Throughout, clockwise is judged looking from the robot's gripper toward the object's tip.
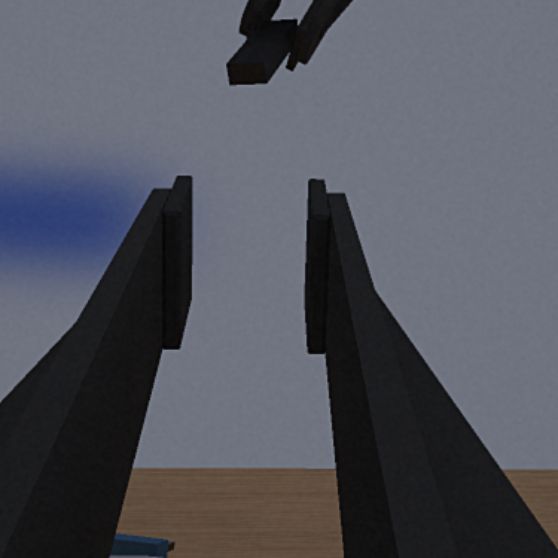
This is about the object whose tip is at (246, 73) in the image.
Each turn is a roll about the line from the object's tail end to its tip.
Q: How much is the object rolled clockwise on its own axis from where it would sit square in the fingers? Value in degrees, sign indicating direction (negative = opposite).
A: 29
